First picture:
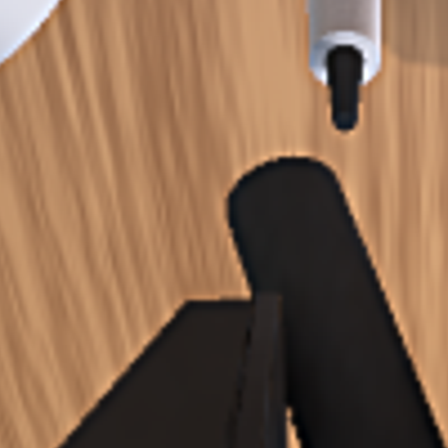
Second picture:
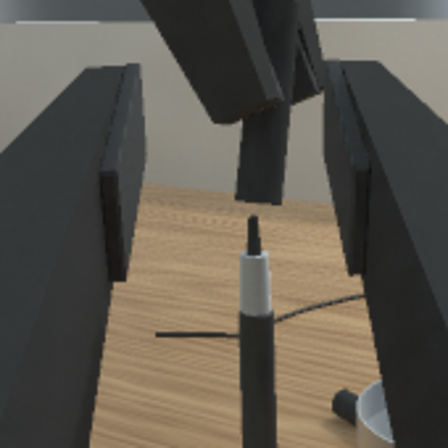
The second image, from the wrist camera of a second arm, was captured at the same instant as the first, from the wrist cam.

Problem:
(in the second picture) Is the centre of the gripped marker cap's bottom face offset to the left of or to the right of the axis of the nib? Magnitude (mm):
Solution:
right, 1 mm

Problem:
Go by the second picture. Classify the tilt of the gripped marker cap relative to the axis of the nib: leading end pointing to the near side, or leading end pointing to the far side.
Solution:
near side

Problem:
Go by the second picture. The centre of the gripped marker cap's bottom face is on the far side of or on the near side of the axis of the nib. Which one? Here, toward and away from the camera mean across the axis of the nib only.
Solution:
near side

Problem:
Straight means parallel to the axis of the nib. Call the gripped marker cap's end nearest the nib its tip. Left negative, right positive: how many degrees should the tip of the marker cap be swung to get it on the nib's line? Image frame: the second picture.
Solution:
7.3°

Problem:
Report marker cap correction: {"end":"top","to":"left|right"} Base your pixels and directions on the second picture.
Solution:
{"end":"top","to":"left"}

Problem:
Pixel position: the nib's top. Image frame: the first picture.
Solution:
(344, 122)

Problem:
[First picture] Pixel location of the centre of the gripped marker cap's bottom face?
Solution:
(283, 200)

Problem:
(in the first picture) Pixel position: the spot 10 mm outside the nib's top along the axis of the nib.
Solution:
(345, 188)

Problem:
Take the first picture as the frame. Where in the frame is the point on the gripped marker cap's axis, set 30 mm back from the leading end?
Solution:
(361, 417)

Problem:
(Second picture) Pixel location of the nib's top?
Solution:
(253, 216)

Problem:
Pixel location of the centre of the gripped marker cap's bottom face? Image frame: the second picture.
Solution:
(258, 203)

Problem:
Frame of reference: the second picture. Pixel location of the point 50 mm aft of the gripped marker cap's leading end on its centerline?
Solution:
(276, 12)

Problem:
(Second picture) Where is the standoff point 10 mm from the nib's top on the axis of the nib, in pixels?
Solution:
(252, 179)

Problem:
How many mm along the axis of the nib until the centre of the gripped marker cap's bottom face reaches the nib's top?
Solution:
6 mm

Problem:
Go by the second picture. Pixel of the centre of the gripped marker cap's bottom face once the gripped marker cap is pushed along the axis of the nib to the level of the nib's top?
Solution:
(258, 224)

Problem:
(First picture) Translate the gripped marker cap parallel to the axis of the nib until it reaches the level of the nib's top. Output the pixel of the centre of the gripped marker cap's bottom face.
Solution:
(284, 164)

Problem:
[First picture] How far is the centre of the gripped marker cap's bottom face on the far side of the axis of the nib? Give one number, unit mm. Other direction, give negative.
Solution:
6

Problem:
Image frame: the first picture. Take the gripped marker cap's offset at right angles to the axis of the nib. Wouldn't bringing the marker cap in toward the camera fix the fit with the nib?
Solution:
Yes
